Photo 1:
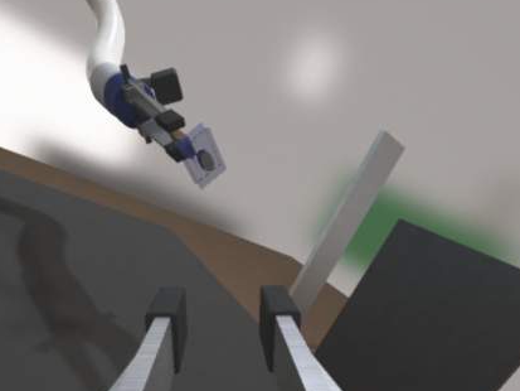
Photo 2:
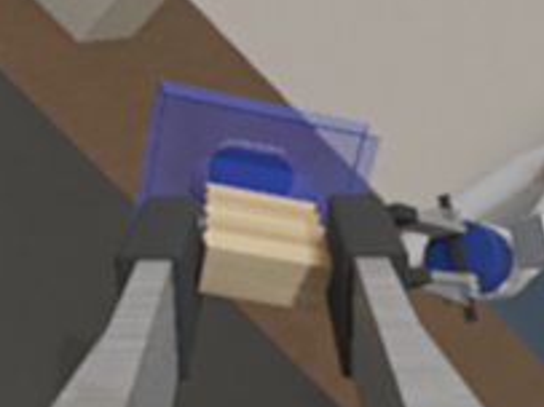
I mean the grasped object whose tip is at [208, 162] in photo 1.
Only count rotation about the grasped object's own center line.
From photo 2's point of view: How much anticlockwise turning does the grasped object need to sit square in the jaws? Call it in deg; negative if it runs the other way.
13
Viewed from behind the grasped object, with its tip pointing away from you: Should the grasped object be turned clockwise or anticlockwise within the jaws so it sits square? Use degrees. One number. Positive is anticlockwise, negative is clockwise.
13
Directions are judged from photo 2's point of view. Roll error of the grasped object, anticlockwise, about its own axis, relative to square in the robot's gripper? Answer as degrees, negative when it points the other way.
-13
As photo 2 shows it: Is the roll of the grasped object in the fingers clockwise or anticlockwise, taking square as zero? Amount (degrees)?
Clockwise, 13°
